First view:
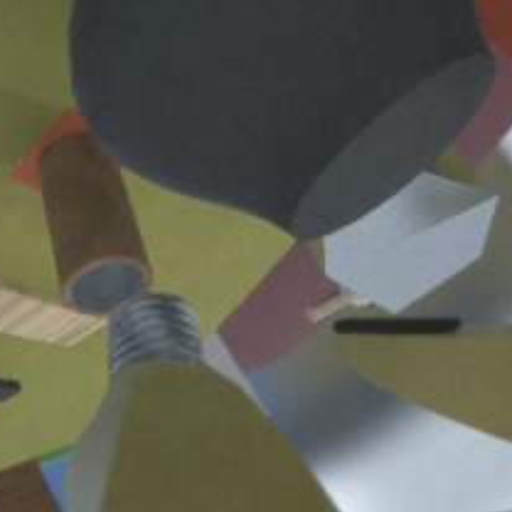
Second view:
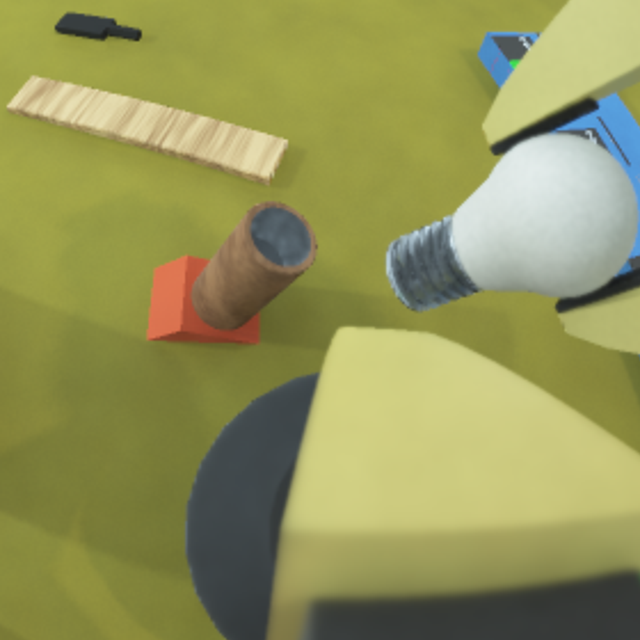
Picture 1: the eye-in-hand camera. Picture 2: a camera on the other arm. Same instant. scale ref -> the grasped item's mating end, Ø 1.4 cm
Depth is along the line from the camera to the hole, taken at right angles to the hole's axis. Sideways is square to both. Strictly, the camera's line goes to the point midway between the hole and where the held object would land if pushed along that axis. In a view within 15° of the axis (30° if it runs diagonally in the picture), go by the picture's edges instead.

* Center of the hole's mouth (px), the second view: (281,236)
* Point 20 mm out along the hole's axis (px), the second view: (327,187)
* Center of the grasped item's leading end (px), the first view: (152,323)
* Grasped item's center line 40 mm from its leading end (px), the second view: (621,190)
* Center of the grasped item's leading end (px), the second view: (408,275)
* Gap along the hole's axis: 25.1 mm
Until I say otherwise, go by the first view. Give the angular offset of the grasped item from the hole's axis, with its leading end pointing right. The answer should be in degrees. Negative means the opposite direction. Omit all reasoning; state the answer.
8
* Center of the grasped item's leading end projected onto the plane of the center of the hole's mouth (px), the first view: (118,206)
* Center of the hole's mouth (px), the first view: (108,288)
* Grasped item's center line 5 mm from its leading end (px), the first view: (154,347)
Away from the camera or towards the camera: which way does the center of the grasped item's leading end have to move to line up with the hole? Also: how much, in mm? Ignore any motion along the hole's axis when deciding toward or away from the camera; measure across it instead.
Away, 21.5 mm
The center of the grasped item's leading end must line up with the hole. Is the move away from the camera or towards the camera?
Away
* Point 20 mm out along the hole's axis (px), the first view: (130,374)
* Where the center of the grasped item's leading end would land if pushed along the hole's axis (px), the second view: (334,323)
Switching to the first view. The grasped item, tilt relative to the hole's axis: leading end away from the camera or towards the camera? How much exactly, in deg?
Away, 13 degrees
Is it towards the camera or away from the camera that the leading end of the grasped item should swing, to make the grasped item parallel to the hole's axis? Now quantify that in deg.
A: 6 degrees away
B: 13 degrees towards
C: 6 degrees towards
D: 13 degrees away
B
